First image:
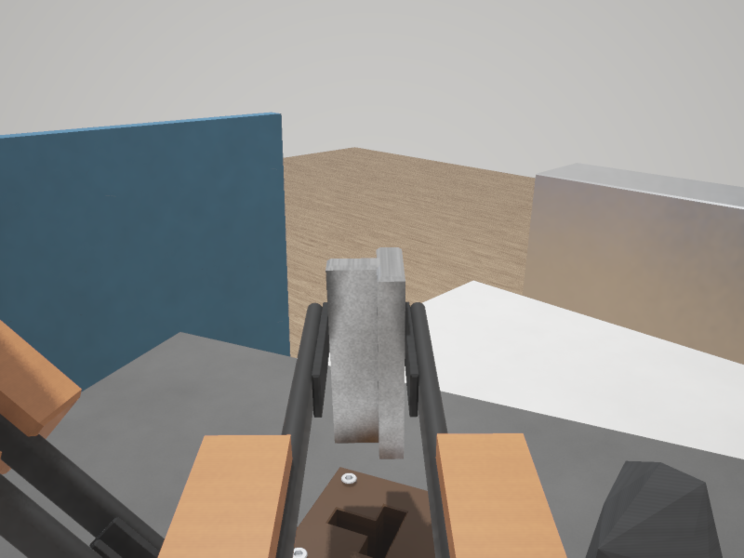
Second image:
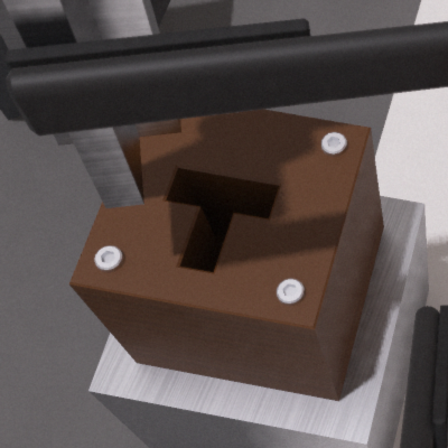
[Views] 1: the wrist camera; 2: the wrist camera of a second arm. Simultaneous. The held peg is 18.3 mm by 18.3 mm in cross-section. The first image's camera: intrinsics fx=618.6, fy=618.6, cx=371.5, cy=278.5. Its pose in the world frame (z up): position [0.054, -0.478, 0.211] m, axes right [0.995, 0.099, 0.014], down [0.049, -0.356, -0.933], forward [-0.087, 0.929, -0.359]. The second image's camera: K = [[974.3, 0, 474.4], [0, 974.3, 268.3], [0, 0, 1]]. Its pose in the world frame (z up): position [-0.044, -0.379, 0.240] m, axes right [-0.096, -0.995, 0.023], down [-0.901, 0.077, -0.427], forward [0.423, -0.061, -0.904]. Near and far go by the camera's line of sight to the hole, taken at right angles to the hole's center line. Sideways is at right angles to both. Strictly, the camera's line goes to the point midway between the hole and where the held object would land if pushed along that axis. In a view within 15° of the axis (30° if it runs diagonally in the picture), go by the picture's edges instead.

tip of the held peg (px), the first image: (368, 438)
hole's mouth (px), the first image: (363, 524)
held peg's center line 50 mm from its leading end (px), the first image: (365, 273)
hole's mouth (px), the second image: (212, 220)
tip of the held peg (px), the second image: (123, 157)
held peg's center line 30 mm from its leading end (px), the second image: (72, 35)
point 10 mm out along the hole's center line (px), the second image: (199, 192)
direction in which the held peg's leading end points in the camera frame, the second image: [-0.11, 0.41, 0.90]
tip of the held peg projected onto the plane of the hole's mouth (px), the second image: (160, 223)
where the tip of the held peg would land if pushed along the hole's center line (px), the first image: (367, 502)
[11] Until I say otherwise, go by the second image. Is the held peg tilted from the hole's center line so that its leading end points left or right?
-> left
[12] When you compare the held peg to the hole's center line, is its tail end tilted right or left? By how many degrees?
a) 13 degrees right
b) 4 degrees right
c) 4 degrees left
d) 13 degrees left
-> b
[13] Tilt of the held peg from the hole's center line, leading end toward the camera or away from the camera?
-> away
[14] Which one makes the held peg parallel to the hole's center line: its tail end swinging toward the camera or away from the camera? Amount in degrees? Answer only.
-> away, 3 degrees
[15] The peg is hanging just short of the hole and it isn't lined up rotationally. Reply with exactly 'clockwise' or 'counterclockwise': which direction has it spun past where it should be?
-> counterclockwise
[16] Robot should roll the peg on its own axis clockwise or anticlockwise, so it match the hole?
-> clockwise
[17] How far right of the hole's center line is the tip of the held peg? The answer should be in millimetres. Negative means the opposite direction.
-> -8.0
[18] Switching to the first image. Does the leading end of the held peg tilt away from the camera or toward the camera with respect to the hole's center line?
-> away
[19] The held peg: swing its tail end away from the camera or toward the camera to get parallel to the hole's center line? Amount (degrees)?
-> away, 5 degrees
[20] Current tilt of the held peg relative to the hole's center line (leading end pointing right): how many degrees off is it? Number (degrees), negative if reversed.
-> 2
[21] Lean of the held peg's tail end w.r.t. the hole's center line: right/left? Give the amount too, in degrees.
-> left, 2 degrees
